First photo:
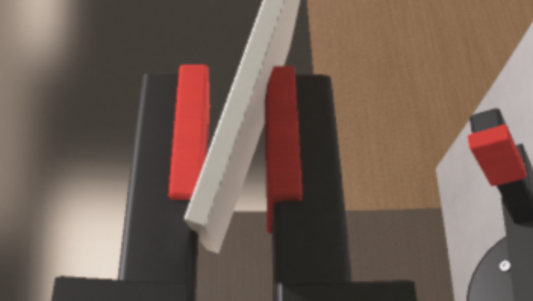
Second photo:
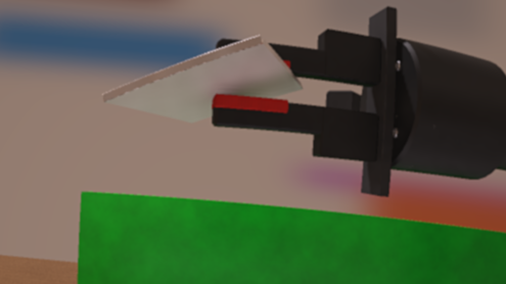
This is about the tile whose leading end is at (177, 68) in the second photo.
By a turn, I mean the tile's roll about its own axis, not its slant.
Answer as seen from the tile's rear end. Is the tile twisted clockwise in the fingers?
yes
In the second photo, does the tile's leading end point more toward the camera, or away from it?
toward
